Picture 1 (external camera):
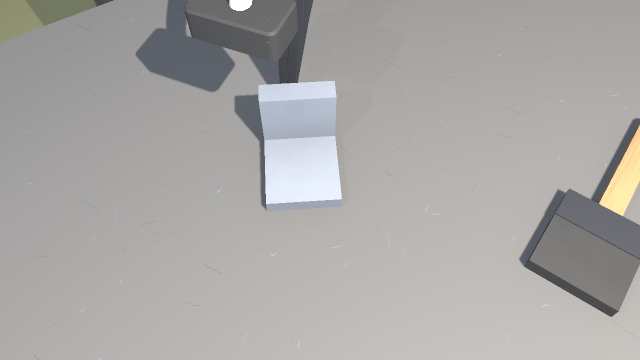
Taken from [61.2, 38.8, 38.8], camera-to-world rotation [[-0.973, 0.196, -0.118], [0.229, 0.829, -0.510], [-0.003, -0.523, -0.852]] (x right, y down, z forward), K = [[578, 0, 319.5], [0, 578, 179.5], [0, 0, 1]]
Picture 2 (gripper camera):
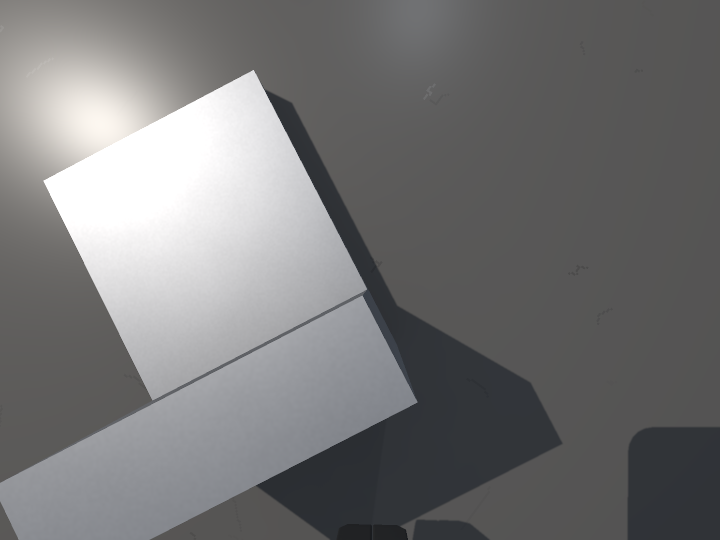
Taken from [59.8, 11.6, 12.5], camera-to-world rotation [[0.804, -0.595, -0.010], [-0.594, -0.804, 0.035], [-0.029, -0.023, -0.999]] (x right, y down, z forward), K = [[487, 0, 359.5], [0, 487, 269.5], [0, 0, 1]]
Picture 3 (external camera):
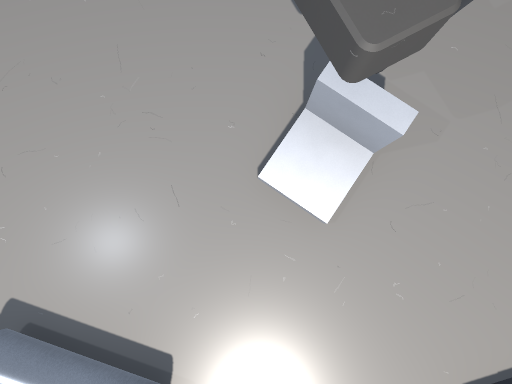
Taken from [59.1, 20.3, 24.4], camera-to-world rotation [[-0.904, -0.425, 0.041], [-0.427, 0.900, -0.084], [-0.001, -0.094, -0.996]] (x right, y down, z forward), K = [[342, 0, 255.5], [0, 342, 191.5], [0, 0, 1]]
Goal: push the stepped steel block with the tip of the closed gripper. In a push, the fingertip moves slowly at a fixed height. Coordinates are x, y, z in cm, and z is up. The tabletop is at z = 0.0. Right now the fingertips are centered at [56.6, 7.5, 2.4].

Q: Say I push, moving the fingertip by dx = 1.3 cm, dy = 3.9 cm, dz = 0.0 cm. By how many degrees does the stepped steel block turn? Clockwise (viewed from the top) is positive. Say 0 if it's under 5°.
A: -13
